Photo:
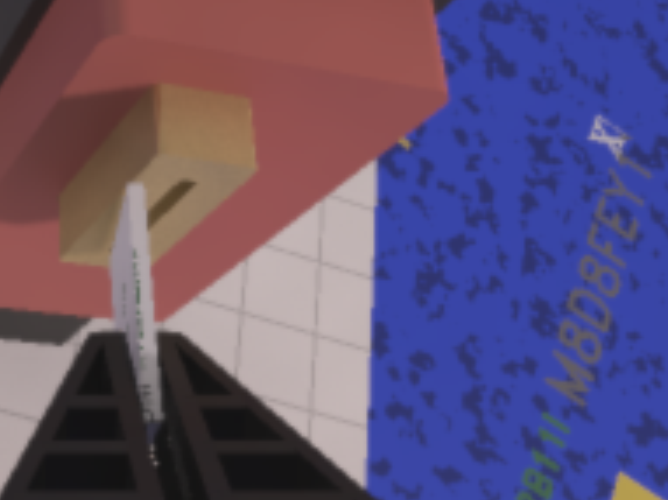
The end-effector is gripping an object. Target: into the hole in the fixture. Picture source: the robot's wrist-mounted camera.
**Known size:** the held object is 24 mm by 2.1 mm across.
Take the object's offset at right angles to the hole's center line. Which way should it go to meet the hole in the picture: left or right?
Right
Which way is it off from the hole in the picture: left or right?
Left
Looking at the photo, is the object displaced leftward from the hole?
Yes
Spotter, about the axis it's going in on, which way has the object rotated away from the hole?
Counterclockwise
